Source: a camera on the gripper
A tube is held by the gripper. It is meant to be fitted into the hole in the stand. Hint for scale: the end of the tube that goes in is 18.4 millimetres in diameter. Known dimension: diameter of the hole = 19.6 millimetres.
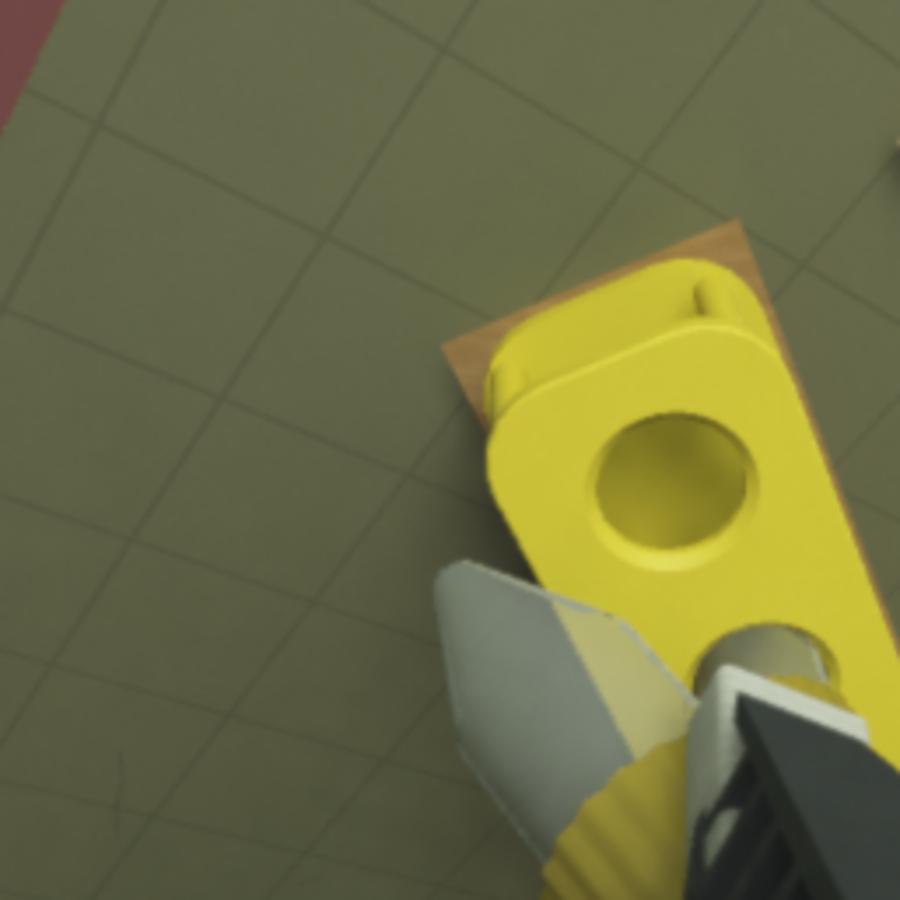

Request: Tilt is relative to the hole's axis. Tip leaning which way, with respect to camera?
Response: Toward the camera.
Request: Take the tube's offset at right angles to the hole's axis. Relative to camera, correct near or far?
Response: Far
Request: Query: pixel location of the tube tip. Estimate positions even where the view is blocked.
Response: [456, 581]
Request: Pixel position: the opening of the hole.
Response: [672, 493]
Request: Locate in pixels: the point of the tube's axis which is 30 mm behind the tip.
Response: [637, 801]
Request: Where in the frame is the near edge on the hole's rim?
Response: [665, 424]
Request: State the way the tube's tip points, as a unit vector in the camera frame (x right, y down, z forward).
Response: [-0.58, -0.65, 0.49]
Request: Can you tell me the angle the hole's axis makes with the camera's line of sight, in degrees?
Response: 28°
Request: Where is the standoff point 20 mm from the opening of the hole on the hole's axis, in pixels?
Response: [691, 571]
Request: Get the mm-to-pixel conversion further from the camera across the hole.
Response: 6.9
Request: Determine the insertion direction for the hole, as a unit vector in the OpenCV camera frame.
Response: [-0.14, -0.59, 0.80]
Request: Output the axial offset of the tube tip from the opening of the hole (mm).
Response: 56.4 mm
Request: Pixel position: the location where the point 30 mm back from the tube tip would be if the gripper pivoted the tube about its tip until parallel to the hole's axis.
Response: [457, 780]
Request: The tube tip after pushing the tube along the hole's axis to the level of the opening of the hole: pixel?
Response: [454, 341]
